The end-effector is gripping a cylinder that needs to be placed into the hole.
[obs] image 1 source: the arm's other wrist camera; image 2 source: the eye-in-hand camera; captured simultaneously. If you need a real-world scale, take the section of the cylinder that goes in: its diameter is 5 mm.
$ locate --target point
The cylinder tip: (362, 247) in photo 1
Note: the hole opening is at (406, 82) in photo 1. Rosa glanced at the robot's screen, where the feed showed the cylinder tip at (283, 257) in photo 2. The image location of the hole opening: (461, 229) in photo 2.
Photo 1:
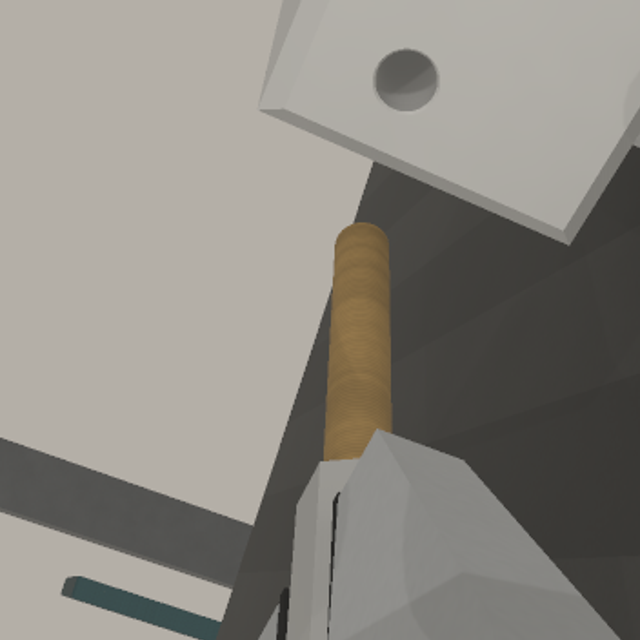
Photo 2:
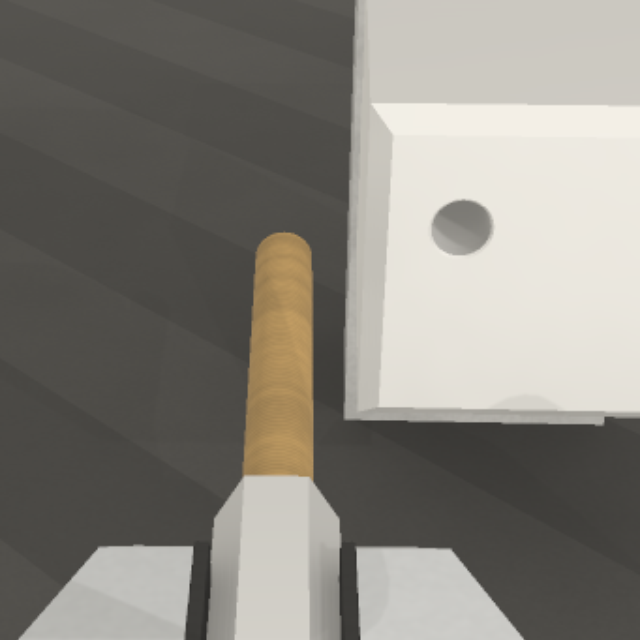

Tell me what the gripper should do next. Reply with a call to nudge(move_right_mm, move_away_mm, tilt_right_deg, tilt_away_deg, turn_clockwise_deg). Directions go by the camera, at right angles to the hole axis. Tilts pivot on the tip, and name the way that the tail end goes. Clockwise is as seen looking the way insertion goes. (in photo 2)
nudge(15.8, -1.8, -1, -1, 0)
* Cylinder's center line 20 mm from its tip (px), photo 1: (359, 368)
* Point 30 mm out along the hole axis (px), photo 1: (402, 264)
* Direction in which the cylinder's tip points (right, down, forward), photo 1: [0.02, -0.65, 0.76]
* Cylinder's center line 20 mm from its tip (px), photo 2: (280, 382)
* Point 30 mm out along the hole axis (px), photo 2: (489, 424)
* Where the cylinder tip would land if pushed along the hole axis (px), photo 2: (283, 256)
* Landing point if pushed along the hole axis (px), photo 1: (362, 246)
